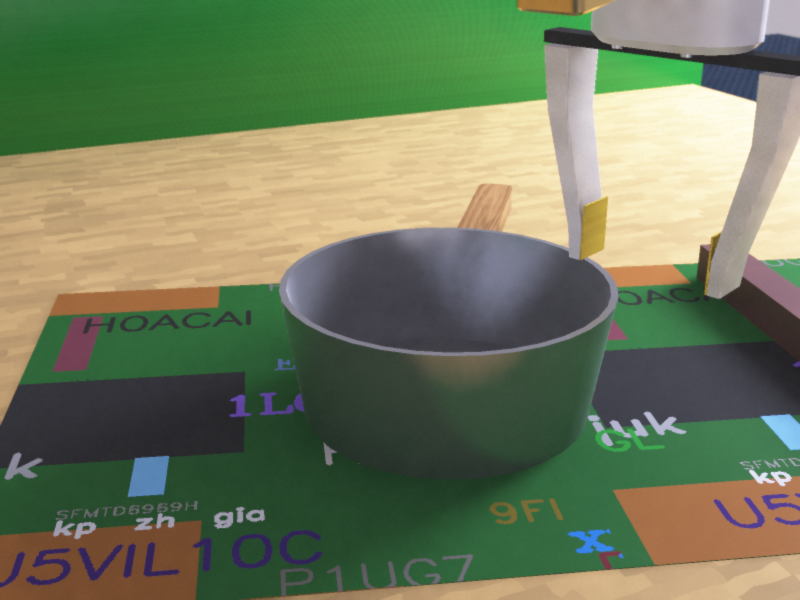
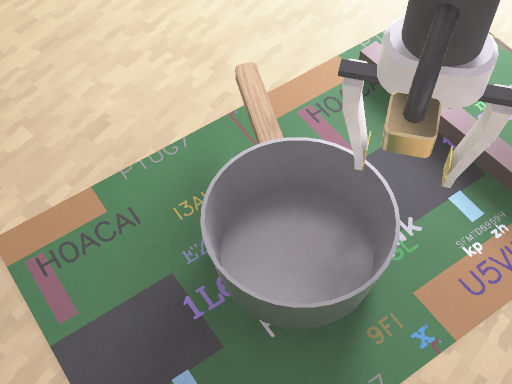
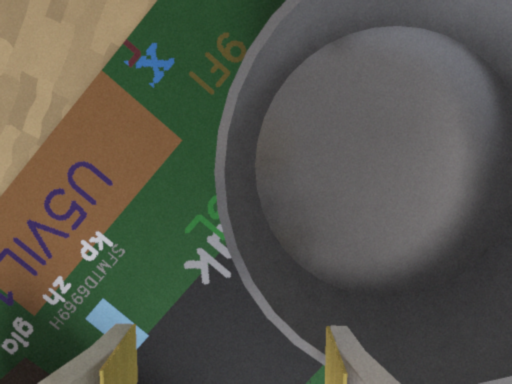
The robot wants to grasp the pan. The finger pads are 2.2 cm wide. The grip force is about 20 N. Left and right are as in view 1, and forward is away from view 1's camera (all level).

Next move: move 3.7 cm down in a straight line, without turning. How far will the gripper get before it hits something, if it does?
About 0.9 cm
